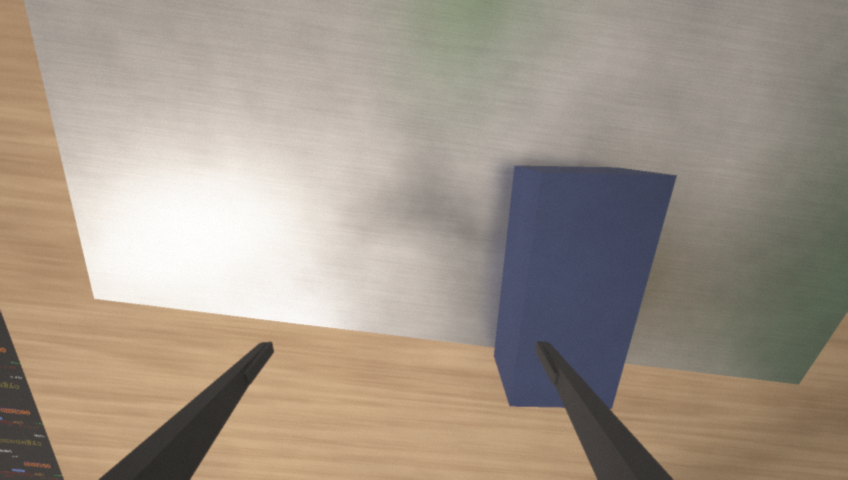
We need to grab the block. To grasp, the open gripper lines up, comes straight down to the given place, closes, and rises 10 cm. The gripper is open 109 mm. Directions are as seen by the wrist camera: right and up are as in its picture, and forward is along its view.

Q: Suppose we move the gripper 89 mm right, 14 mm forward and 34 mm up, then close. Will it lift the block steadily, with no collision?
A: No.

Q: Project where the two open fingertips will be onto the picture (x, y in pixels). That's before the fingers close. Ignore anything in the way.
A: [480, 261] and [716, 260]
